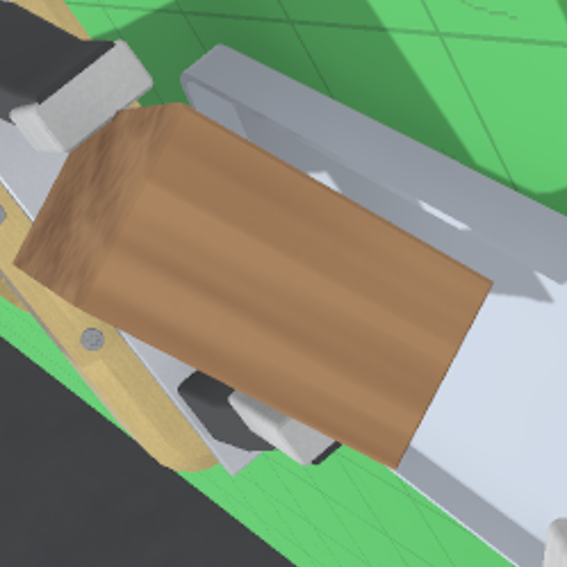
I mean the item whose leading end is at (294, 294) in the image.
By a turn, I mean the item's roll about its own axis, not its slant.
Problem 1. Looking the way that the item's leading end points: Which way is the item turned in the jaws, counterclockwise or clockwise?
clockwise
